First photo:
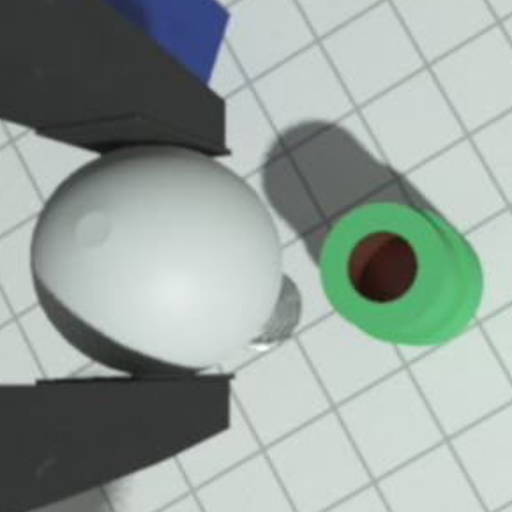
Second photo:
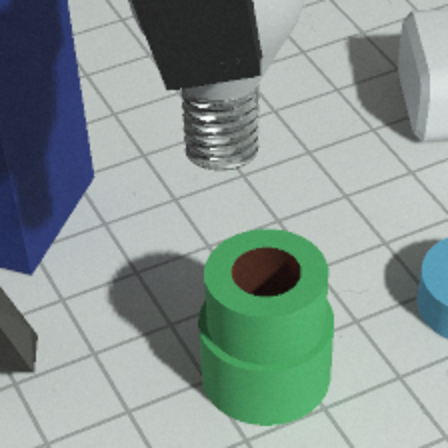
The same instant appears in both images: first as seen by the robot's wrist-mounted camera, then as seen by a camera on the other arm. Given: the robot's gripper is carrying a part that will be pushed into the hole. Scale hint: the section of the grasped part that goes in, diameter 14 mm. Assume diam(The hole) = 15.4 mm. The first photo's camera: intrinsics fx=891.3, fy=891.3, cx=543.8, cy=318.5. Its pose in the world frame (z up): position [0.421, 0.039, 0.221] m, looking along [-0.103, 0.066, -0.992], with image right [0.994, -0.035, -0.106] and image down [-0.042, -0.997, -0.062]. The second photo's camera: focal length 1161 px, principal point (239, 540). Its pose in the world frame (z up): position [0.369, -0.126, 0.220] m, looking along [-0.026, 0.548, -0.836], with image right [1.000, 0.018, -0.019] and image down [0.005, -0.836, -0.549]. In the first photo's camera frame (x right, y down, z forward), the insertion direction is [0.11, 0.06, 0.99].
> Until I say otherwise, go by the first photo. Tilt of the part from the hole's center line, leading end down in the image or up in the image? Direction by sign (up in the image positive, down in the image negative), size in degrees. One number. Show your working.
Leading end at (264, 310)
30 mm back along its center line: (169, 265)
If it were straight, that would be at (168, 293)
The difference has a component of 27.3 px up in the image
At about 7.63 px/mm, that's 27.3 / 7.63 = 3.6 mm
Its rear end leans asin(3.6 / 30) = 7° that way, so its leading end points down in the image
=> -7
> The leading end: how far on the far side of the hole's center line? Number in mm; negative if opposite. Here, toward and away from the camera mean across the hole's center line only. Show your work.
The first photo: leading end at (264, 310), hole at (382, 266)
The second photo: leading end at (221, 151), hole at (266, 271)
Let g be the gap along the axis, d the offset away from the first photo's camera, and s the offset downward in the first photo
s ≈ 13.7 mm
In the first photo it looks 14.8 mm out along the axis: 0.3 g + 0.95 d - 0.11 s = 14.8
In the second photo it looks 21.6 mm out along the axis: 0.72 g + 0.22 d - 0.66 s = 21.6
Solving: g = 41.3 mm, d = 4.1 mm
=> 4.1
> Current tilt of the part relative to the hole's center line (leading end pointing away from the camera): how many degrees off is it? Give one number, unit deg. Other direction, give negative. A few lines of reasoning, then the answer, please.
If it were straight, the part would be seen about 24° from end-on
It's seen about 26° from end-on
Its rear end leans 26 - 24 = 2° farther from the camera, so its leading end points closer to the camera
=> -2
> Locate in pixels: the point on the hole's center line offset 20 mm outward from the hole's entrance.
(351, 254)
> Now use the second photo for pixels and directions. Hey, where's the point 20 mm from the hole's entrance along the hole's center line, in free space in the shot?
(266, 199)
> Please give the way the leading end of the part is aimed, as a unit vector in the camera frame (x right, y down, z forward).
[0.02, 0.65, 0.76]
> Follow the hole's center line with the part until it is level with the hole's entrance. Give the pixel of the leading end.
(228, 310)
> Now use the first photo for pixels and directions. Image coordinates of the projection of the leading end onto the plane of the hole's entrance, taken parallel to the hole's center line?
(345, 324)
